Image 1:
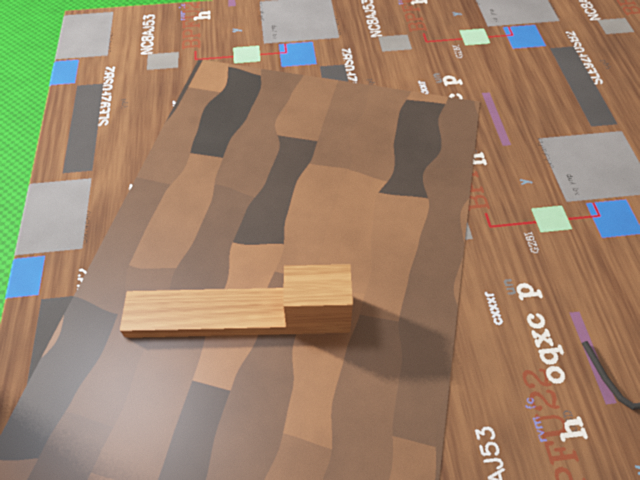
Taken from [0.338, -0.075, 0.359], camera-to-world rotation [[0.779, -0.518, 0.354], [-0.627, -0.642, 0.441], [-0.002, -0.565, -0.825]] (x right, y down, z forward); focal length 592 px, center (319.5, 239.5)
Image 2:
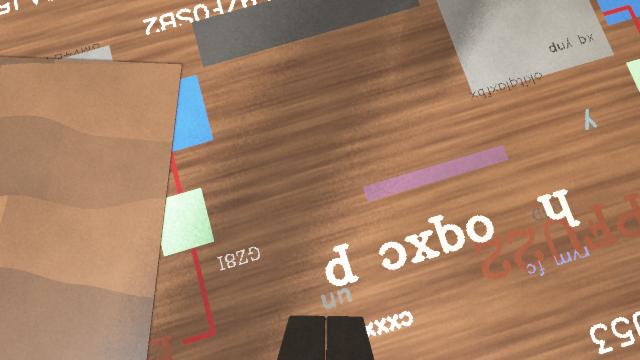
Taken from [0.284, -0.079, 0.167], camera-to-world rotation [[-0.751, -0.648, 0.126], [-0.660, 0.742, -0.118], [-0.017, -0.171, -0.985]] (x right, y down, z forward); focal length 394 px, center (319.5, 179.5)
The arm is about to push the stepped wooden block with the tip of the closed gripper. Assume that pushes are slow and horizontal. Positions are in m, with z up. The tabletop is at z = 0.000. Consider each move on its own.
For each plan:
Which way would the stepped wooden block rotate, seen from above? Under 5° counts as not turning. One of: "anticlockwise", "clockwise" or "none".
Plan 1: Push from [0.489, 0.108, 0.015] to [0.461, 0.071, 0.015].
clockwise
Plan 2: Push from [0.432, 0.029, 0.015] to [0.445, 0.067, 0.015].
anticlockwise
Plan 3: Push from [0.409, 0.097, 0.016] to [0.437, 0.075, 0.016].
none
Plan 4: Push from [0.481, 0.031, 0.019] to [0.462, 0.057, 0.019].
none
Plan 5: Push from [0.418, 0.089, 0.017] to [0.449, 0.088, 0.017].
none
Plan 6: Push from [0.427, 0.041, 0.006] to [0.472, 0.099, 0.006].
anticlockwise
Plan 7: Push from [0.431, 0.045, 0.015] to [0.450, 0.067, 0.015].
anticlockwise
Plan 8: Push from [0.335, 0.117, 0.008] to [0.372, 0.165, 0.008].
clockwise
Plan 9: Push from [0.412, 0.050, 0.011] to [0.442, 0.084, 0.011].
anticlockwise
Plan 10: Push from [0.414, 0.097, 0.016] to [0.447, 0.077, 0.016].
none
